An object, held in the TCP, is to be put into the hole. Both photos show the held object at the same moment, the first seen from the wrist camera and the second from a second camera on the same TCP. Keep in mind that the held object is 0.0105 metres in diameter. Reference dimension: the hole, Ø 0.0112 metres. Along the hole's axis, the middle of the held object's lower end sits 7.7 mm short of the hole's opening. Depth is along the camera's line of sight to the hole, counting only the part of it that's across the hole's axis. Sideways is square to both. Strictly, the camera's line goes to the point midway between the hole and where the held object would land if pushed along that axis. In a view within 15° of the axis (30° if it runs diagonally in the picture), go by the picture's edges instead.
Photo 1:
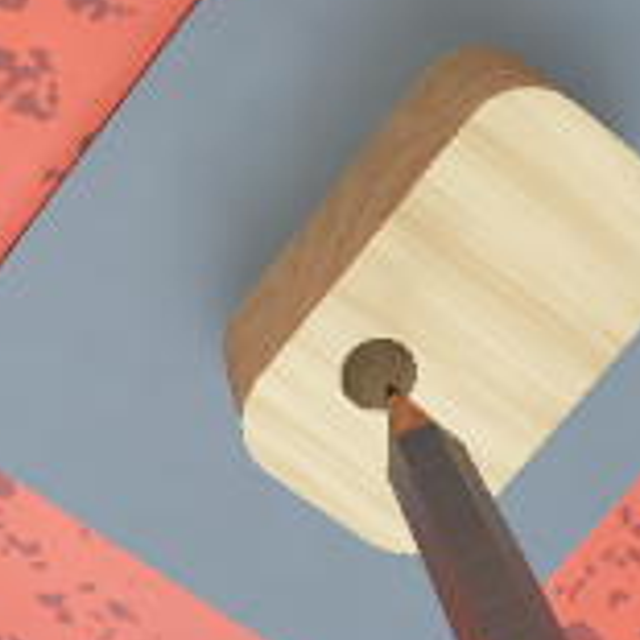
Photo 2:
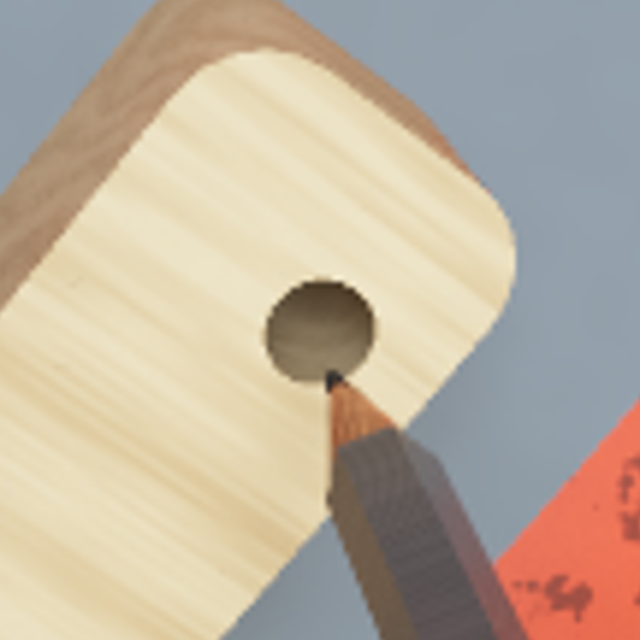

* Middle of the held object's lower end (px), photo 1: (390, 387)
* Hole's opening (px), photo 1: (378, 374)
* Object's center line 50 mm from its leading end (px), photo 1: (472, 557)
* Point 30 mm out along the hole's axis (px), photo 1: (420, 465)
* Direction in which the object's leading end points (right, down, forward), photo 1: [0.02, -0.39, 0.92]
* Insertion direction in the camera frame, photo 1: [0.02, -0.40, 0.92]
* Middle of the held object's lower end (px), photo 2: (332, 374)
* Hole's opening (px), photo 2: (320, 333)
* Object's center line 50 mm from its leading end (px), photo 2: (448, 626)
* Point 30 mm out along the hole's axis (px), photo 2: (382, 458)
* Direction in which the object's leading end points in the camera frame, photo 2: [0.02, -0.41, 0.91]
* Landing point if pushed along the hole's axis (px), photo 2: (318, 344)
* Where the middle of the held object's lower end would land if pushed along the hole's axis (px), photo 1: (380, 366)
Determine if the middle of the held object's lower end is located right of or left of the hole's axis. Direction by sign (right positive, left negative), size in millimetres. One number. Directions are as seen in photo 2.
-0.7
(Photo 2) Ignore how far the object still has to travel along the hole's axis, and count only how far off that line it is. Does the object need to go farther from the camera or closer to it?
Closer to the camera, by 1.0 mm.
